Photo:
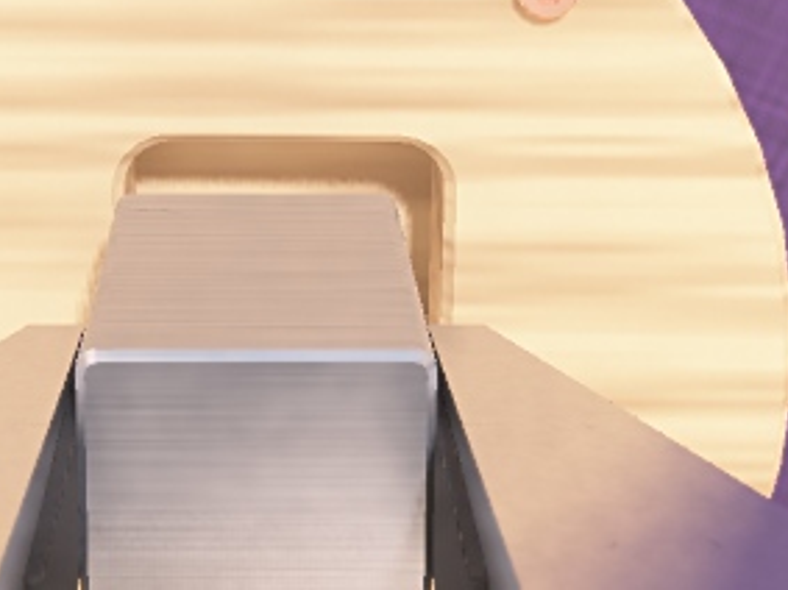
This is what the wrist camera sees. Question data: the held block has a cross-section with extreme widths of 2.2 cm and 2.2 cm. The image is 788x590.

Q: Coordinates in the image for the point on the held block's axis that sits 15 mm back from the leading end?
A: [256, 415]

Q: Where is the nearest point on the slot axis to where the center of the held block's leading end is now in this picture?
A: [284, 361]

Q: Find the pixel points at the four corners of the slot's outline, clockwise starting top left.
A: [121, 144], [446, 146], [438, 438], [128, 436]

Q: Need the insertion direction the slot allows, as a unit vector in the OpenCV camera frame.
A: [0.01, -0.23, 0.97]

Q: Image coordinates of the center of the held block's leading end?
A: [256, 322]

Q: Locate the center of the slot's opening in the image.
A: [283, 294]

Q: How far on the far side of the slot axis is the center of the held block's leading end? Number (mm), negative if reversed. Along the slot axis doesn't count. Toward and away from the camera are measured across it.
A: -3

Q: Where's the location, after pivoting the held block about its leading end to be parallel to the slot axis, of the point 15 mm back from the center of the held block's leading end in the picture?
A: [253, 425]

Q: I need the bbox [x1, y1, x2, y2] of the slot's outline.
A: [121, 144, 446, 438]

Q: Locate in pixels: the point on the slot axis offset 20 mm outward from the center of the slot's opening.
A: [284, 418]

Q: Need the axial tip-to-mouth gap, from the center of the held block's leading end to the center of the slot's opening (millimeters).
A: 12

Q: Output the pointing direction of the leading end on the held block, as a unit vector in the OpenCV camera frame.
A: [0.00, -0.18, 0.98]

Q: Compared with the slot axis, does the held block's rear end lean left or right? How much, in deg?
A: 0.8 degrees right

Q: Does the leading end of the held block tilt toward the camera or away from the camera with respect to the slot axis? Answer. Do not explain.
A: away

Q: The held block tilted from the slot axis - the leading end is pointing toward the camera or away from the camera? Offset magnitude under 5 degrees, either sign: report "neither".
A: neither

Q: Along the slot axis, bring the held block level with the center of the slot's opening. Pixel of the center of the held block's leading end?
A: [257, 258]
